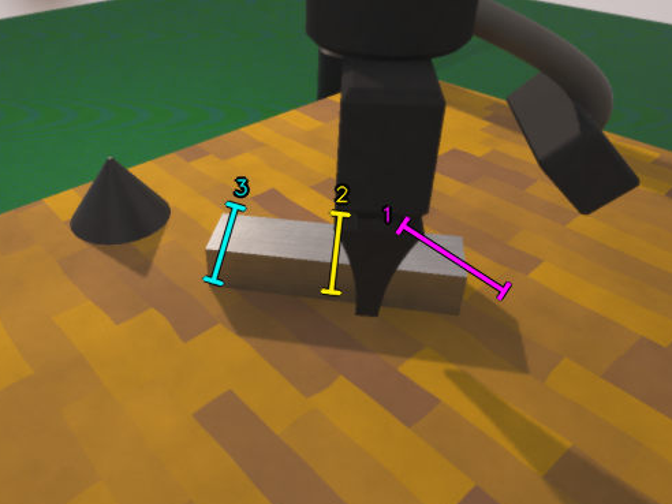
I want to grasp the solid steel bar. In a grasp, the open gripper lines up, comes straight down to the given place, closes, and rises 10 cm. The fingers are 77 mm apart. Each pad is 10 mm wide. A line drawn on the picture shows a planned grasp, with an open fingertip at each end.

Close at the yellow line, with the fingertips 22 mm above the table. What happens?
It's held firmly, and lifts cleanly.
